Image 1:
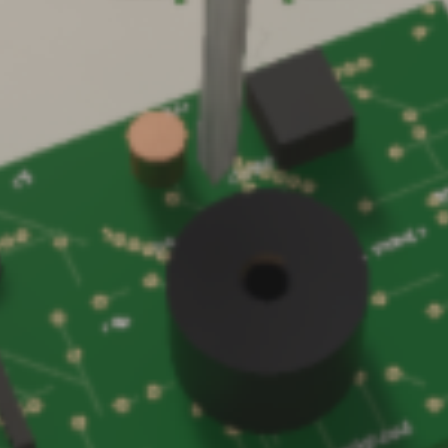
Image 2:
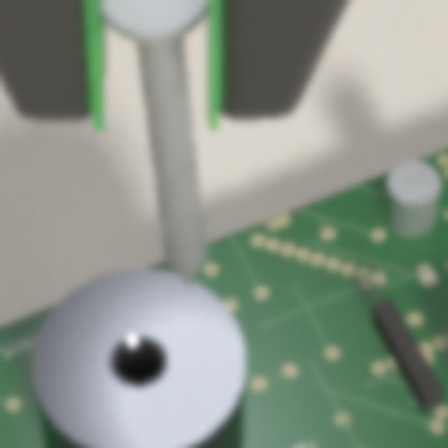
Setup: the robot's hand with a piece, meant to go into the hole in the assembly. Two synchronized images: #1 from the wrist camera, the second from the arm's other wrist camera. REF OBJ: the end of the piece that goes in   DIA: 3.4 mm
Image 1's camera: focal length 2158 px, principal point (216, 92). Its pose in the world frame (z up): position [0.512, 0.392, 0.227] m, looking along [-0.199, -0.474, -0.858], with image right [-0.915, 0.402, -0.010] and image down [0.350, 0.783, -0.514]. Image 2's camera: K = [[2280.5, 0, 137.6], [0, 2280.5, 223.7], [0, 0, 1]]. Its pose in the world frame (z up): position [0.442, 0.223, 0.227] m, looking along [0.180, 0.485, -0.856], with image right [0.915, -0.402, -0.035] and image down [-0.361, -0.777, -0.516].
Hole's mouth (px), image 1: (267, 278)
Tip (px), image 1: (214, 182)
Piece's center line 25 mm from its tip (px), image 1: (225, 28)
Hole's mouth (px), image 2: (138, 361)
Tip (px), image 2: (189, 283)
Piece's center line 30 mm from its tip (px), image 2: (164, 74)
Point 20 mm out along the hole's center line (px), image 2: (130, 247)
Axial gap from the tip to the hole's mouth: 0.016 m
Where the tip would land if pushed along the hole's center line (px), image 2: (191, 373)
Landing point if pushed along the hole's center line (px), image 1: (216, 266)

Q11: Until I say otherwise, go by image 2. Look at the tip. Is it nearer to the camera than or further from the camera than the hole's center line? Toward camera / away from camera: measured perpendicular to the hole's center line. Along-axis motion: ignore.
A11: Nearer

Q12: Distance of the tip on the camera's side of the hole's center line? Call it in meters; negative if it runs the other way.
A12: +0.002

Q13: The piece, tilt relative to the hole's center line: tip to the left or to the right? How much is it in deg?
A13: Right, 2°

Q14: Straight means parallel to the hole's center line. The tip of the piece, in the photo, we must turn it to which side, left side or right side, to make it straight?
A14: left

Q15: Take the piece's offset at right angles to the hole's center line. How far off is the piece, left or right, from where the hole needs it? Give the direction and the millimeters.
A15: 5 mm right

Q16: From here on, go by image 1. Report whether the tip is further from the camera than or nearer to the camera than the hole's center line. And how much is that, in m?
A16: Further, 0.001 m
